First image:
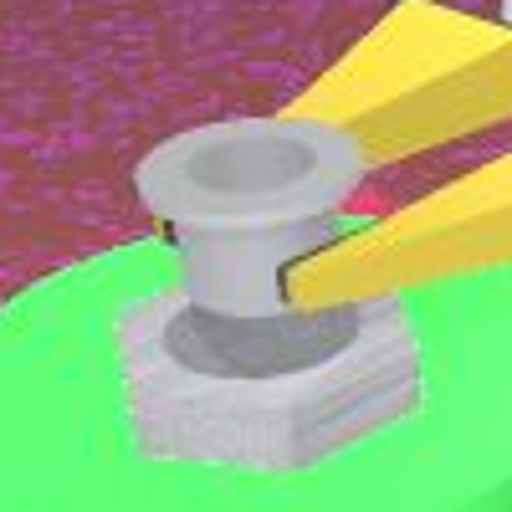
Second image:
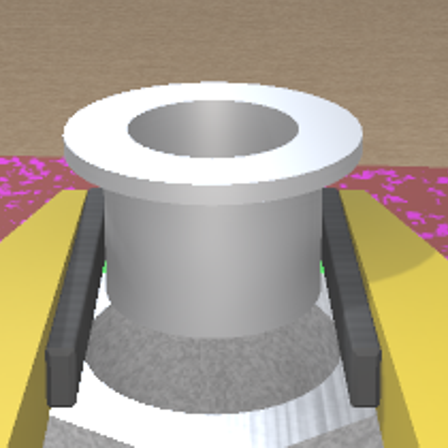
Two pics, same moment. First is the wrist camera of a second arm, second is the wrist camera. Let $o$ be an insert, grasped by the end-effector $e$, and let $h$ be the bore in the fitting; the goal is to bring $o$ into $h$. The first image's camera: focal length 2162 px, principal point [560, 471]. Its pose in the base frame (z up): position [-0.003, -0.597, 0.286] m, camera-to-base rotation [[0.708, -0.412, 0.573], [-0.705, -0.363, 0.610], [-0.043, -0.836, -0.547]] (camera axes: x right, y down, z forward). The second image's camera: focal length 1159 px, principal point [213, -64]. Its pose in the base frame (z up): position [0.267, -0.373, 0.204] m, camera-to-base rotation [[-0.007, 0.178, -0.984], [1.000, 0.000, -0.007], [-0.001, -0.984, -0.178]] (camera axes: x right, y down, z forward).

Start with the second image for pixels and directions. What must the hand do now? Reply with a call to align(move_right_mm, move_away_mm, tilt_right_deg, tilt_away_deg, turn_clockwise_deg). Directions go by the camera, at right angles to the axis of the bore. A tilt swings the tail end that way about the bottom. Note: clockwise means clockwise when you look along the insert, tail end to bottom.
align(-0.1, 1.8, 0, 0, 0)
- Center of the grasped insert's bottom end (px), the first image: [265, 276]
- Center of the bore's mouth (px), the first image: [262, 328]
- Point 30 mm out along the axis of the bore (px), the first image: [235, 132]
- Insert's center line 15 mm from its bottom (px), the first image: [252, 179]
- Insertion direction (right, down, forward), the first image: [0.04, 0.84, 0.55]
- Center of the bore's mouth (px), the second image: [212, 339]
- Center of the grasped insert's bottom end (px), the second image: [213, 282]
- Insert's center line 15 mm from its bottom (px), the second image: [213, 148]
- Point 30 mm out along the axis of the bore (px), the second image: [212, 73]
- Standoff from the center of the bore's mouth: 7 mm
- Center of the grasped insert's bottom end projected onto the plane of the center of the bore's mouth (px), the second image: [213, 347]
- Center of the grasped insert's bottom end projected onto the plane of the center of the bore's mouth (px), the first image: [271, 323]
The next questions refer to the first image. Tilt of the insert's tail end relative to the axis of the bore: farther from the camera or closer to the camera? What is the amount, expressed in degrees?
0 deg
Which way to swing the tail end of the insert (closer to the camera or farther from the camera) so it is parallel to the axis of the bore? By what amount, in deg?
0 deg
